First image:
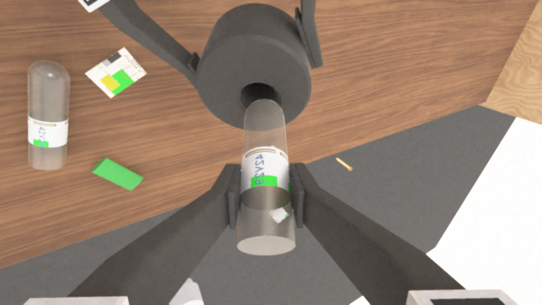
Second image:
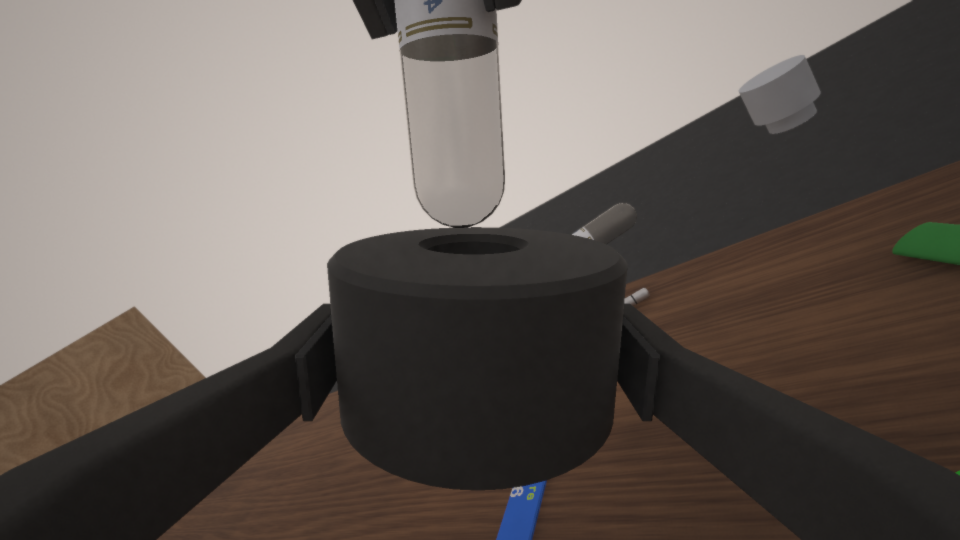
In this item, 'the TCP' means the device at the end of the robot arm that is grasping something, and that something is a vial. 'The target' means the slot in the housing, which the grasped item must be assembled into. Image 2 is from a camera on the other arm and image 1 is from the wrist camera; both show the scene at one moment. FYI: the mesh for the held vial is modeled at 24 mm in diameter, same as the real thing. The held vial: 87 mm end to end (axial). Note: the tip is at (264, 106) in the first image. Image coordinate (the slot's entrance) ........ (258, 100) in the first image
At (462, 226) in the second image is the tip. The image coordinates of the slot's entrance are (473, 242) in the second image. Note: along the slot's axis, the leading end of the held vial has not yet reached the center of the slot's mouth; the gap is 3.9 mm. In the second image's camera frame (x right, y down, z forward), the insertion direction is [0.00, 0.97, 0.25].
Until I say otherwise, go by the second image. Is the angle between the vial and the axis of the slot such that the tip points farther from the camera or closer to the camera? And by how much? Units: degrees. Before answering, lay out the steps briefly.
Tip at (462, 226)
50 mm back along its center line: (447, 20)
If it were straight, that would be at (461, 18)
The difference has a component of 1.4 px farther from the camera
At about 1.28 px/mm, that's 1.4 / 1.28 = 1.1 mm
Its rear end leans asin(1.1 / 50) = 1° that way, so its tip points closer to the camera
=> Closer, 1 deg
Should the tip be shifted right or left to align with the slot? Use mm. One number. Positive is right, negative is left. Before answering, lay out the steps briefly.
Tip at (462, 226), slot at (473, 242)
Gap along the axis ≈ 3.9 mm
Pushed straight in, it lands at (462, 241)
Its miss has a component of 10.9 px left
Scale that way ≈ 3.74 px/mm
Offset = 10.9 / 3.74 = 2.9 mm
=> +2.9
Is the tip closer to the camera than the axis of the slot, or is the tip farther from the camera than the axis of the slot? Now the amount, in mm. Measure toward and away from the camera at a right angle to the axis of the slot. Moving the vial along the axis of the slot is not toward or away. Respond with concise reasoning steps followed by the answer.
The second image: tip at (462, 226), slot at (473, 242)
The first image: tip at (264, 106), slot at (258, 100)
Let g be the gap along the axis, d the offset away from the second image's camera, and s the offset to the right in the second image
s ≈ -2.9 mm
In the second image it looks 4.3 mm out along the axis: 0.98 g + 0.19 d = 4.3
In the first image it looks 2.9 mm out along the axis: 0.64 g + 0.65 d + 0.4 s = 2.9
Solving: g = 3.9 mm, d = 2.4 mm
=> Farther, 2.4 mm
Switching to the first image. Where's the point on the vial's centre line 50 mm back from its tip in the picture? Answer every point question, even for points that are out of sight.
(265, 171)
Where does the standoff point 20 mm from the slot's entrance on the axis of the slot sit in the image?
(256, 122)
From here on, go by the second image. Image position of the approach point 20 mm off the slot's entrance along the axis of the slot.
(473, 165)
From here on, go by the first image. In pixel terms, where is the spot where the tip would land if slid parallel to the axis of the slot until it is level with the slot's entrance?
(264, 102)
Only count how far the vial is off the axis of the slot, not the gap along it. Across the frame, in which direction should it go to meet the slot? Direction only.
left
